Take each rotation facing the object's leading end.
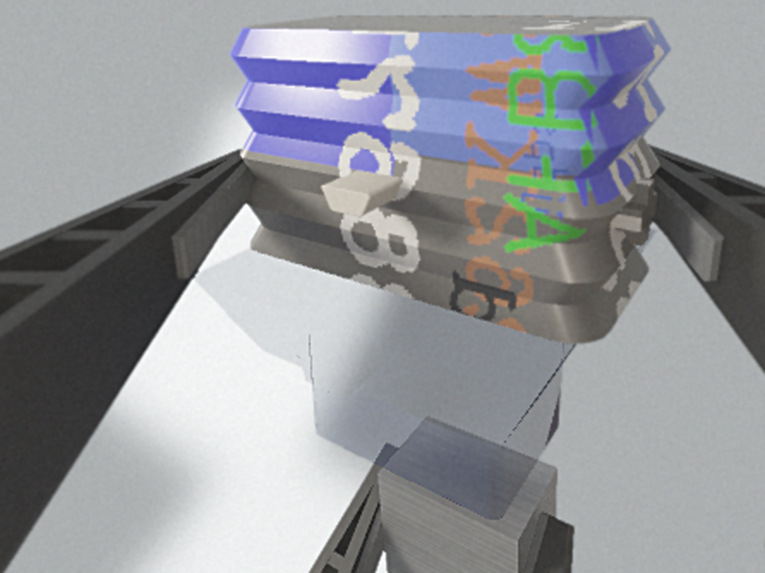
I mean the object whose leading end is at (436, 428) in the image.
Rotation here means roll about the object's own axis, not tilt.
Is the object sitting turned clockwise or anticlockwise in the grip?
Anticlockwise

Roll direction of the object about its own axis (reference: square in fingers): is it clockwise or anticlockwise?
Anticlockwise

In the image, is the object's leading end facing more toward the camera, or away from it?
Away
